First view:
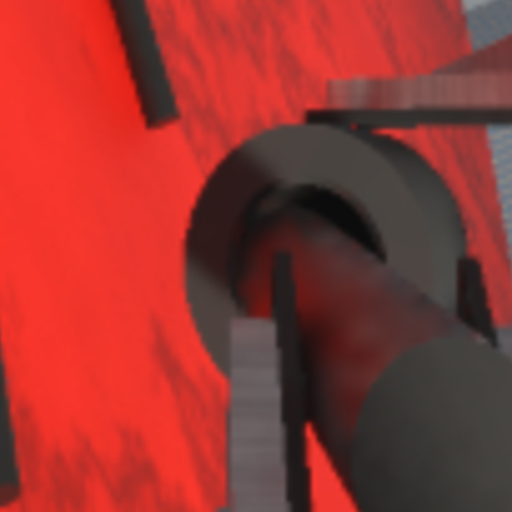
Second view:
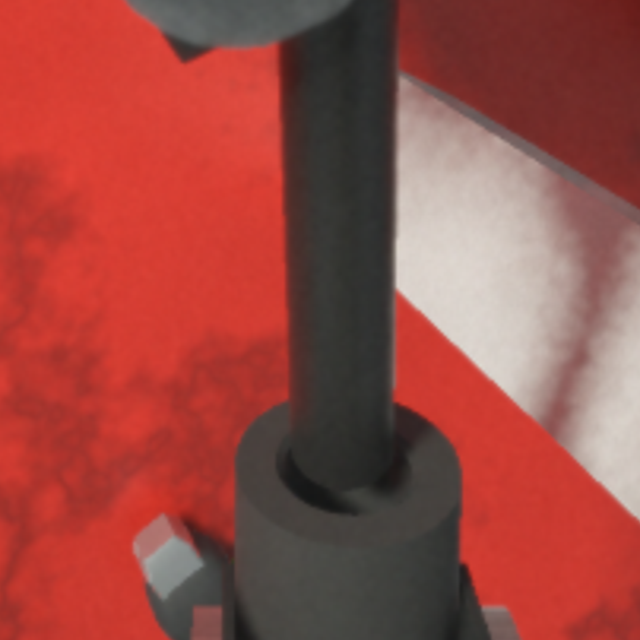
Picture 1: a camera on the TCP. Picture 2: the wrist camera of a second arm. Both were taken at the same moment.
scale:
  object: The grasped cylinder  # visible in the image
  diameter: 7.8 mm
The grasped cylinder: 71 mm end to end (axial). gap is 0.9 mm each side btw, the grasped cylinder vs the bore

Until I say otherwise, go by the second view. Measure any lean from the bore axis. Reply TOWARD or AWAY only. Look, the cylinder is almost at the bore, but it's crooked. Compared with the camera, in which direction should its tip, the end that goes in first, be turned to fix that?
TOWARD

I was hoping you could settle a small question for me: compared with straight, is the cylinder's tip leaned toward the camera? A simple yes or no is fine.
No

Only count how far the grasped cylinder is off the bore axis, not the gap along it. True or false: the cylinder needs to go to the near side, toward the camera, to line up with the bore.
True

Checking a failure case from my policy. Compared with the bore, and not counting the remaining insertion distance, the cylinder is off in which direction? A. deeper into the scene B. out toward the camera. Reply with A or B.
A
